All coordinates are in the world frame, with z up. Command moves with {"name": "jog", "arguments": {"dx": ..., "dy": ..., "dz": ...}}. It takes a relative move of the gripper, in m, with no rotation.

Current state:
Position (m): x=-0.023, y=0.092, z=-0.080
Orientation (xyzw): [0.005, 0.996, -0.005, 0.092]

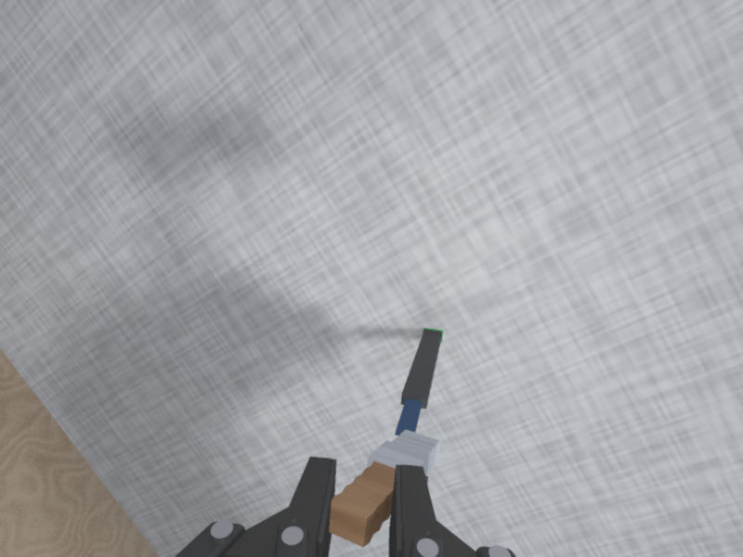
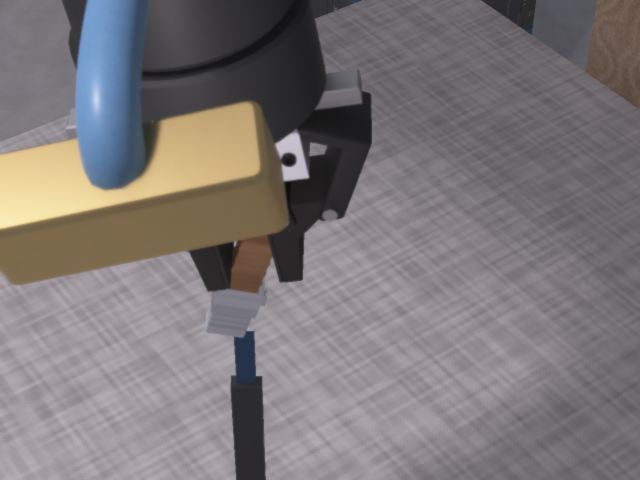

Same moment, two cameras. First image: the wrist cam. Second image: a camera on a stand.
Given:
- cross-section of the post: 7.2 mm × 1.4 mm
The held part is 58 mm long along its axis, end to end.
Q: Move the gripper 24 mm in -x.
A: {"name": "jog", "arguments": {"dx": -0.024, "dy": 0.000, "dz": 0.000}}
